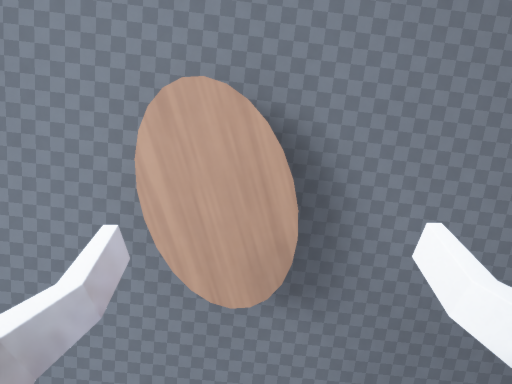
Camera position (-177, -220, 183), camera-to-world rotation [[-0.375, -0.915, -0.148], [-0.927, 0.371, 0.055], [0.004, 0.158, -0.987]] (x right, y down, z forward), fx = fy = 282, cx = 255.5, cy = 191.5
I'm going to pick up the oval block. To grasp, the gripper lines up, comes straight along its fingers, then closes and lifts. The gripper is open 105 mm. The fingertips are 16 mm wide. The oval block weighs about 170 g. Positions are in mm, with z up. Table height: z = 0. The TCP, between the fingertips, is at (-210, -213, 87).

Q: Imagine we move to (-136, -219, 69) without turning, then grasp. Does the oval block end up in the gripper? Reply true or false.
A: false

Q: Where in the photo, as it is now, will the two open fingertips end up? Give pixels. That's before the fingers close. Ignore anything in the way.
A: (72, 46) and (351, 44)

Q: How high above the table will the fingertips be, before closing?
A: 69 mm

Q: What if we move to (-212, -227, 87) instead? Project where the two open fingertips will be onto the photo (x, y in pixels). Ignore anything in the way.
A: (160, 232) and (456, 230)

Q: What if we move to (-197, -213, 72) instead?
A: (126, 200) and (388, 199)
